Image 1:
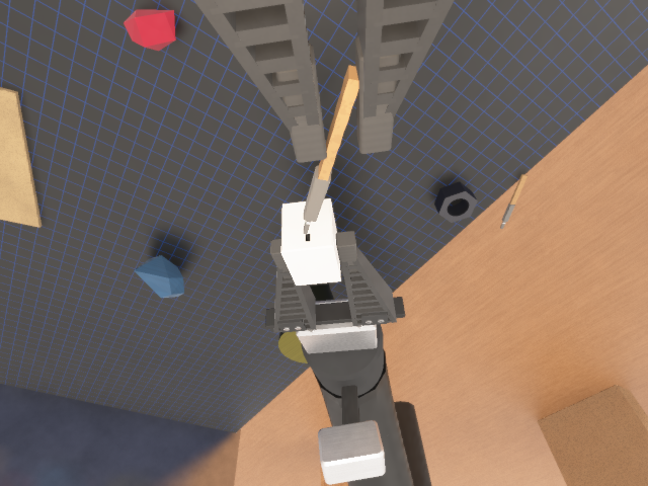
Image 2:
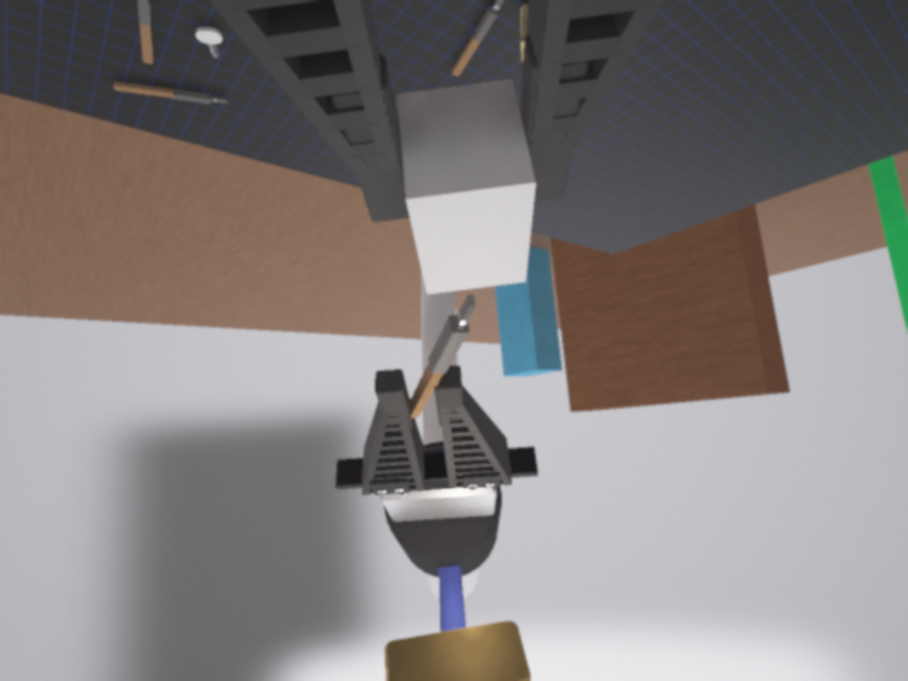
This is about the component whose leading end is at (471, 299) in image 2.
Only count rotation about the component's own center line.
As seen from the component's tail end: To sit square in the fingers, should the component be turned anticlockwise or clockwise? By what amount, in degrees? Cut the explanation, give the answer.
anticlockwise, 8°
